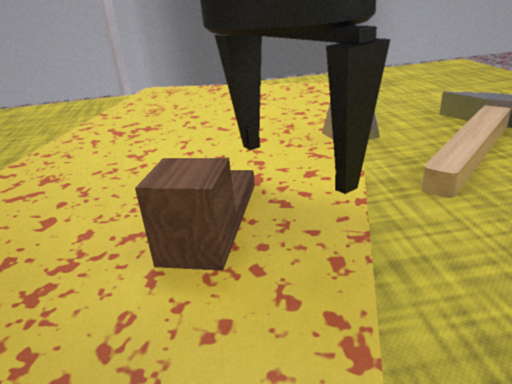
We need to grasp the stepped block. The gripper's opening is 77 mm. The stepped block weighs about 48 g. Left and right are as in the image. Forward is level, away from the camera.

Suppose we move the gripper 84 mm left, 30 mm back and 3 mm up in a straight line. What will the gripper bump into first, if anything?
The stepped block
